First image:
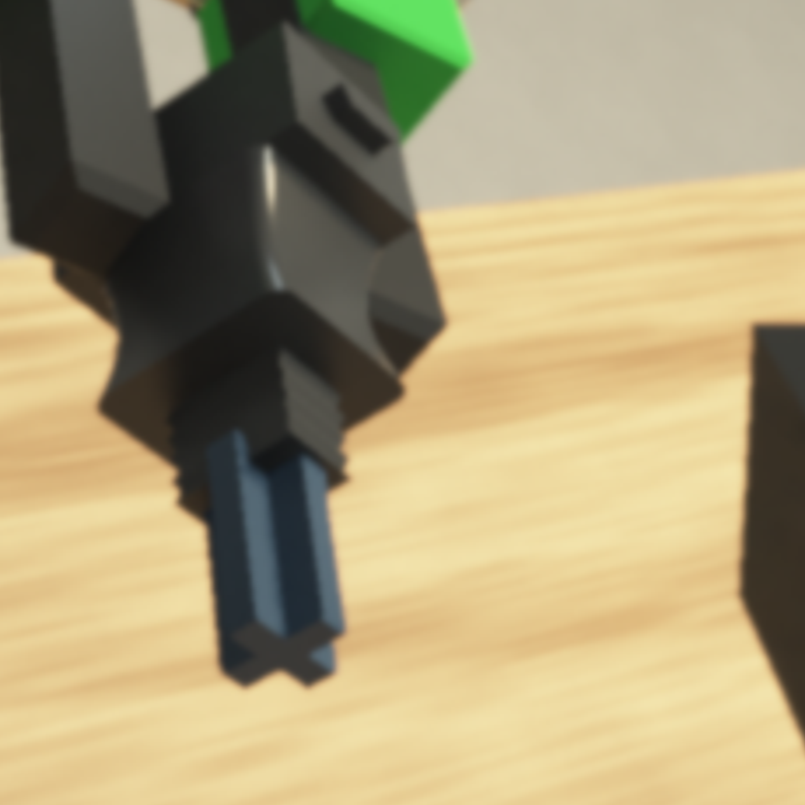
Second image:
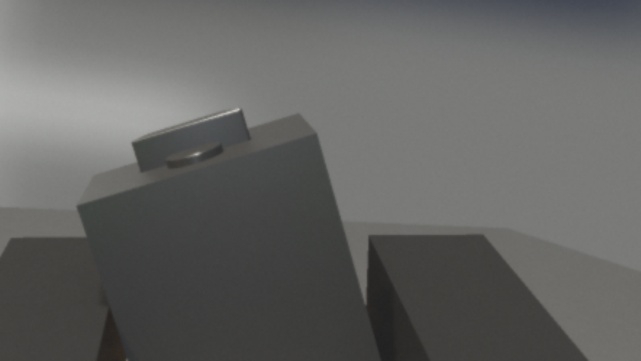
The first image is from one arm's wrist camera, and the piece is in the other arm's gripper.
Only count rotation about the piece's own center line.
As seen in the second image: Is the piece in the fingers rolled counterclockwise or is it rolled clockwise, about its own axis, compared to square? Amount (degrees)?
counterclockwise, 16°
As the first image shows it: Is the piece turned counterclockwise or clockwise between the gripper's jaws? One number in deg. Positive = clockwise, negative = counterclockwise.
16
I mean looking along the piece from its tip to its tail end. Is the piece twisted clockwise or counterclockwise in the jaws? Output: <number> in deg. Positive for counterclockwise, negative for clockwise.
-16
